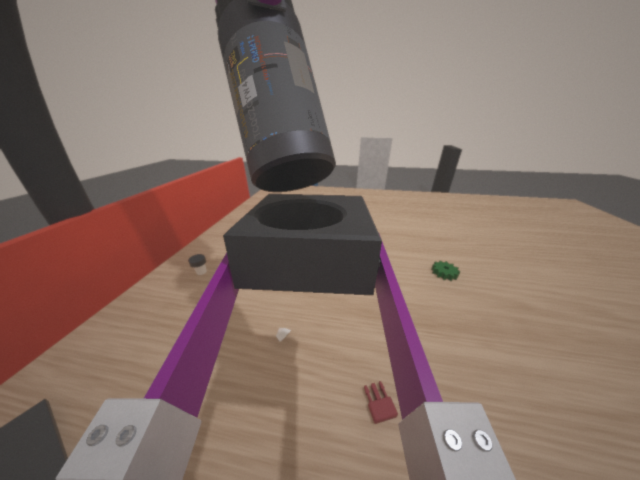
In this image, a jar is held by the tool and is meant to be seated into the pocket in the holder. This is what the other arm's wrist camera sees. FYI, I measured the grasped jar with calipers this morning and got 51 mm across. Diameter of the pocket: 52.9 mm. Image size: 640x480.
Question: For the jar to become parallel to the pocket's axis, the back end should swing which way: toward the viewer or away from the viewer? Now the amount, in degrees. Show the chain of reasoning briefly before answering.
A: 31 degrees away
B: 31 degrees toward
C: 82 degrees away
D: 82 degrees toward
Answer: If it were straight, the jar would be seen about 80° from end-on
It's seen about 111° from end-on
Its back end leans 111 - 80 = 31° away from the viewer, so its leading end points toward the viewer
Answer: B
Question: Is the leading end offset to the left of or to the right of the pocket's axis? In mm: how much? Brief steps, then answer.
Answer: Leading end at (295, 177), pocket at (301, 211)
Gap along the axis ≈ 19.7 mm
Pushed straight in, it lands at (296, 209)
Its miss has a component of 4.1 px to the left
Scale that way ≈ 1.59 px/mm
Offset = 4.1 / 1.59 = 2.6 mm
Answer: left, 2.6 mm
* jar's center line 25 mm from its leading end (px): (285, 138)
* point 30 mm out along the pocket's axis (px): (299, 160)
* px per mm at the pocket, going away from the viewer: 0.5
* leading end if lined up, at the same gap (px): (300, 179)
